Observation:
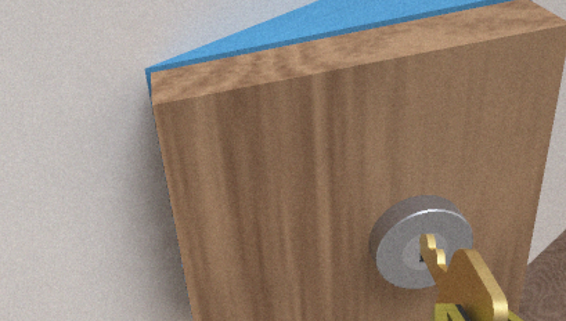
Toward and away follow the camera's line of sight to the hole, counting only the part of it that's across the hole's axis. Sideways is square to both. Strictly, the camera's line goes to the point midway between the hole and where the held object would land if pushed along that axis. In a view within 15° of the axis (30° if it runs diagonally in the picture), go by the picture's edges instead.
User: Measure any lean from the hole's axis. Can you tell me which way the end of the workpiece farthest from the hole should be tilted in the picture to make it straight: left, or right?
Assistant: Right

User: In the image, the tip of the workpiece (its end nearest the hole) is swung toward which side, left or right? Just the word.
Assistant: right

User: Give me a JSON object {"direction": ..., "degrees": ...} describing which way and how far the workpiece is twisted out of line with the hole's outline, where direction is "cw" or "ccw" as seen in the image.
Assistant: {"direction": "cw", "degrees": 11}

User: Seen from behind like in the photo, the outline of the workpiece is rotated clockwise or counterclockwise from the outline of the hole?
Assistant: clockwise

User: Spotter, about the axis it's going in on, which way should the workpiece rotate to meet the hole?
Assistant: Counterclockwise

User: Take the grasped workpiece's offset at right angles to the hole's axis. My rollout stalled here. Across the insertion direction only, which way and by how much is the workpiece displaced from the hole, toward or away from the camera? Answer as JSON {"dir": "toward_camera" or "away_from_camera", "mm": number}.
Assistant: {"dir": "toward_camera", "mm": 10.8}

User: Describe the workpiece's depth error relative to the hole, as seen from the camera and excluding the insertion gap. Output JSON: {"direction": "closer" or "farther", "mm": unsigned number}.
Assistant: {"direction": "closer", "mm": 10.8}
